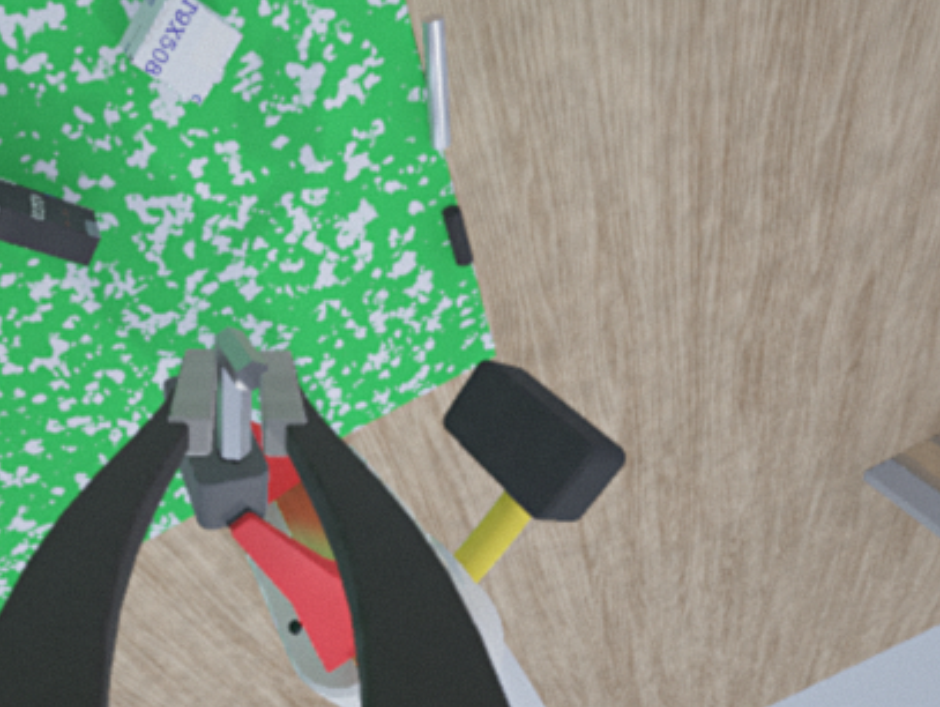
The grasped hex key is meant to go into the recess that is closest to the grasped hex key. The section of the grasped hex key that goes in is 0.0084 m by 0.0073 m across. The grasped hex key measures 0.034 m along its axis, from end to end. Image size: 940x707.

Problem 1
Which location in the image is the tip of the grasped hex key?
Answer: (233, 450)
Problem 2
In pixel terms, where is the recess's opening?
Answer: (232, 452)
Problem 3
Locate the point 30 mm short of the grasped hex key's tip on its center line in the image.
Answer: (234, 351)
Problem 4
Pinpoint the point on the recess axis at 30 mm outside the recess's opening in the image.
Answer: (233, 358)
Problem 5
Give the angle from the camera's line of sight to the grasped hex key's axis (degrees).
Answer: 48 degrees
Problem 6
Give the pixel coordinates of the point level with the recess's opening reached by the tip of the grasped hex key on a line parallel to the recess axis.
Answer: (233, 465)
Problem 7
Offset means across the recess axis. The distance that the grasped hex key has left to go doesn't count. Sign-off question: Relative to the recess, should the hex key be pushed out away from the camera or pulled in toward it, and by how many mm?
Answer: Out away from the camera, 5 mm
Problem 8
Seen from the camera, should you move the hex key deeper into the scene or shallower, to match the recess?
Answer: Deeper
